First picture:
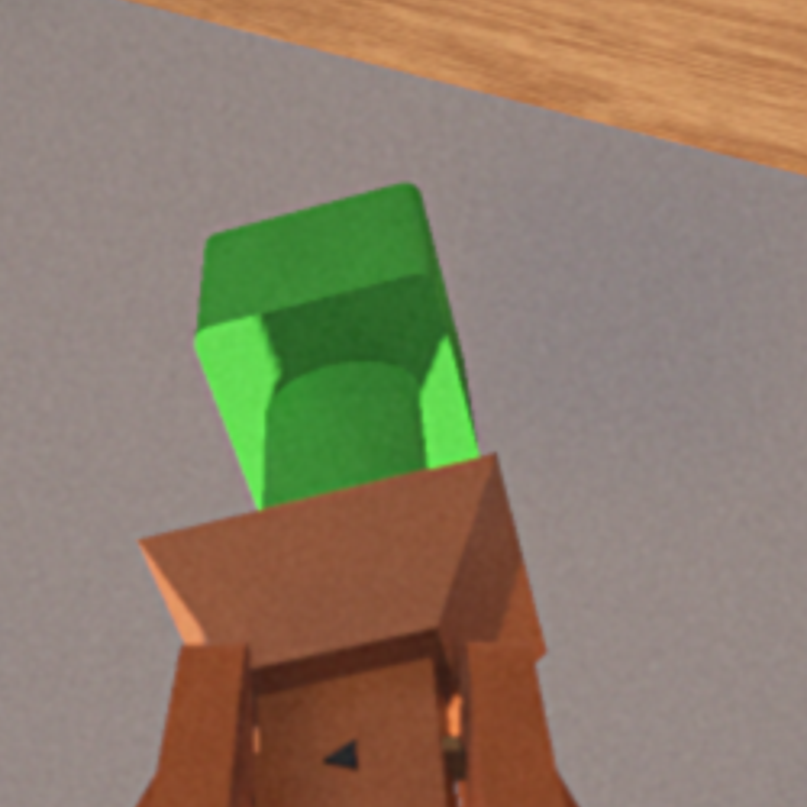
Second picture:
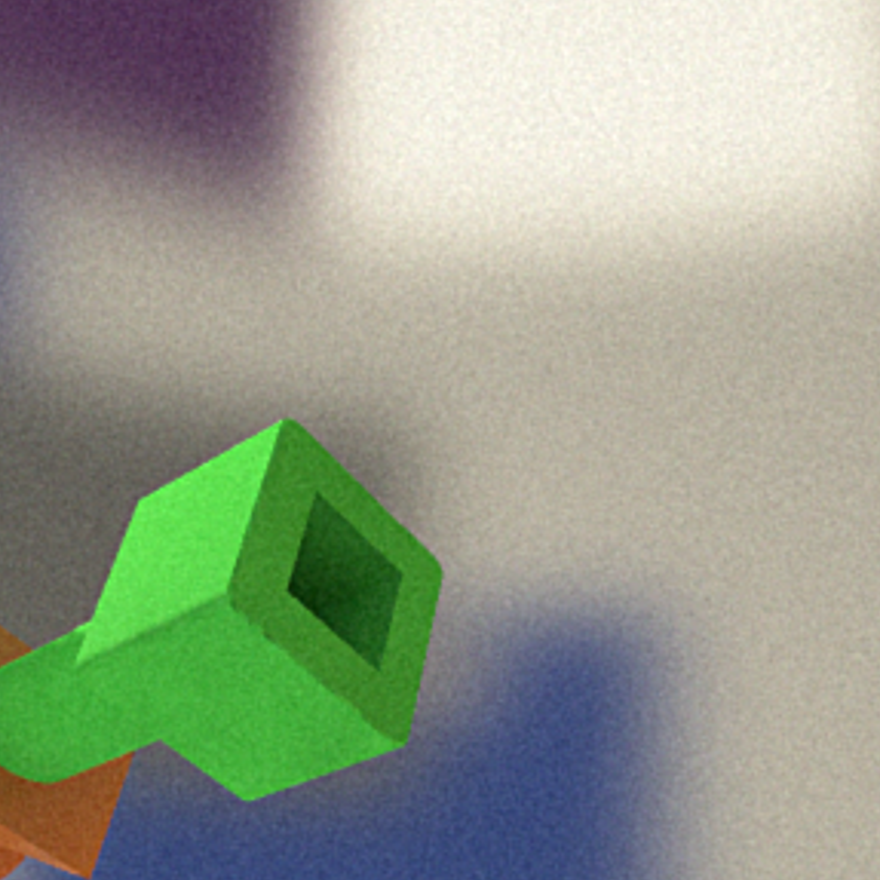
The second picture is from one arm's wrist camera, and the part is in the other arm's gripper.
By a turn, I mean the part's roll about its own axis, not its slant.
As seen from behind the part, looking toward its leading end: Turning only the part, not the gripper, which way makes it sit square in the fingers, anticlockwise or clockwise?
clockwise
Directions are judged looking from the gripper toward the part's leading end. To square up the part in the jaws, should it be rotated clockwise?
yes
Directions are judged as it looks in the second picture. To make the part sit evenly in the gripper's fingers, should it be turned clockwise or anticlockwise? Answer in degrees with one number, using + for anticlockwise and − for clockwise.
15.1
